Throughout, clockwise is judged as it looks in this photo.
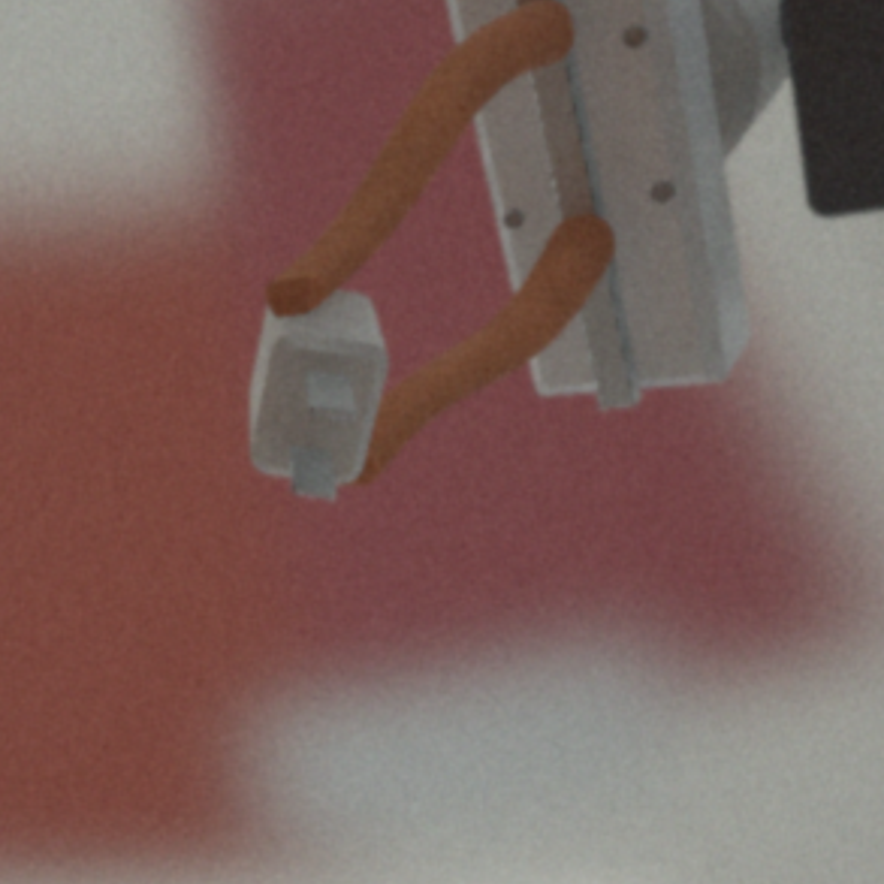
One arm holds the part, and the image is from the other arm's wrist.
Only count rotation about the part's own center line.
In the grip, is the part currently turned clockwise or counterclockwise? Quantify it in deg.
27° clockwise
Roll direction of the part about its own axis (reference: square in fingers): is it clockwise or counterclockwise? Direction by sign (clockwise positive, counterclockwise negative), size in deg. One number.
27
